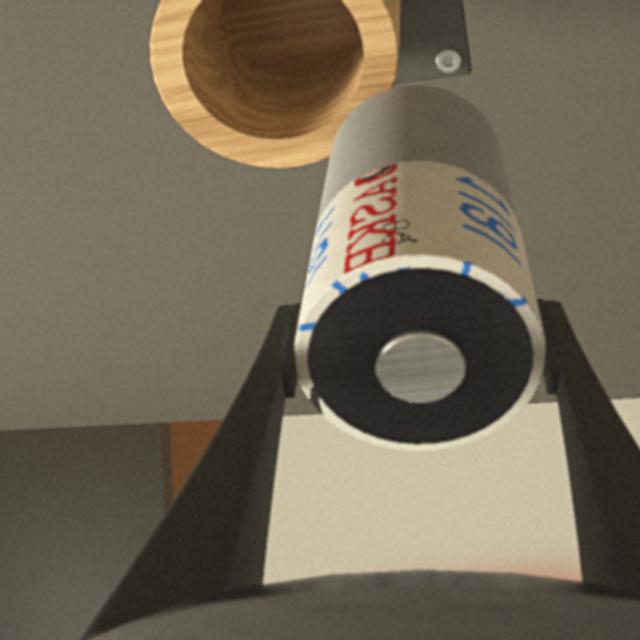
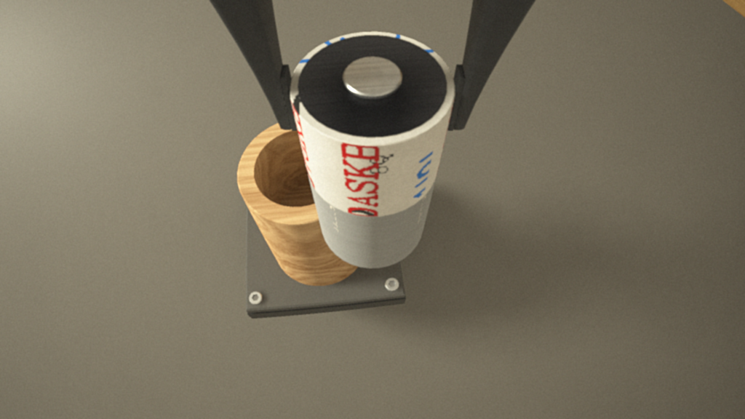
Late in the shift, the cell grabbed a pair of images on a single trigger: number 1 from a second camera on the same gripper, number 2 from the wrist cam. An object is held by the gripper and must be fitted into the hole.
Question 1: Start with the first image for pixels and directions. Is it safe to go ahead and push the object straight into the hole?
No. Shift the object 30.3 mm left and 16.2 mm towards the camera. Then push it straight in.
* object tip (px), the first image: [416, 164]
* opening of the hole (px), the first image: [271, 57]
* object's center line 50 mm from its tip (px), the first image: [419, 315]
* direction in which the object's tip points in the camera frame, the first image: [0.04, -0.68, 0.74]
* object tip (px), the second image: [372, 220]
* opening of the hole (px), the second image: [299, 165]
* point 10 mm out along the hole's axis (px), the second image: [295, 148]
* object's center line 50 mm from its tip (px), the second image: [372, 115]
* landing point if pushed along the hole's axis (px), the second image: [372, 222]
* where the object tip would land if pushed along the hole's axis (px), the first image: [416, 161]
